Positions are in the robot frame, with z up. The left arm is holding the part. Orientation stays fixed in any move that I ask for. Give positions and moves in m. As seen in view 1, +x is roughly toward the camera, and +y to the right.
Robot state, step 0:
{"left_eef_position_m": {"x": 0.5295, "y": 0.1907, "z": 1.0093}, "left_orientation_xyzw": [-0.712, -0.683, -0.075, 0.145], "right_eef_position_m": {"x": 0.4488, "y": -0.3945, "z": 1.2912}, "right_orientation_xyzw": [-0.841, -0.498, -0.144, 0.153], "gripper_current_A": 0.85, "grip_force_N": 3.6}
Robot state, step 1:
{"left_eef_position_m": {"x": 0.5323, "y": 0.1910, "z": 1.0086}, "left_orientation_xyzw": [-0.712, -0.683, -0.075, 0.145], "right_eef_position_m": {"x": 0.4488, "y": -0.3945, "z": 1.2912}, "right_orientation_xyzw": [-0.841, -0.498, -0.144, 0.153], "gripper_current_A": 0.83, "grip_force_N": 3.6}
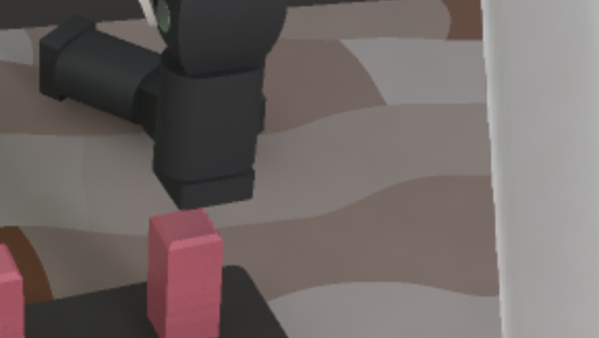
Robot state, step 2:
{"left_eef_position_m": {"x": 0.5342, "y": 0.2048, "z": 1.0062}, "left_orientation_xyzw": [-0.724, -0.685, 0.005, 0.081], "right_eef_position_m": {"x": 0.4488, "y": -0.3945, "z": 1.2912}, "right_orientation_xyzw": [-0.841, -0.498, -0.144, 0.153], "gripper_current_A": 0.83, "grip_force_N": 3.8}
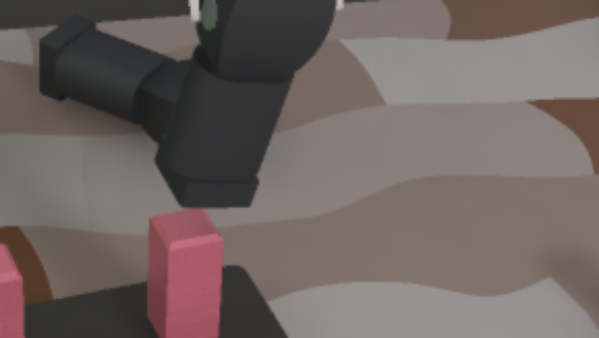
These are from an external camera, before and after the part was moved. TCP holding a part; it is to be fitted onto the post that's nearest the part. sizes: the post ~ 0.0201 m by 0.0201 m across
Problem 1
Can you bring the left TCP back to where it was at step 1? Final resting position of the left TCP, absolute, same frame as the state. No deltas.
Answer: {"x": 0.5323, "y": 0.1910, "z": 1.0086}

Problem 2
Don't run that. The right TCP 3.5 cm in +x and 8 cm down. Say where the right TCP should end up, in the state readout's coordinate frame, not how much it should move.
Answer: {"x": 0.4838, "y": -0.3945, "z": 1.2112}

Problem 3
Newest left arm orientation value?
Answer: [-0.724, -0.685, 0.005, 0.081]
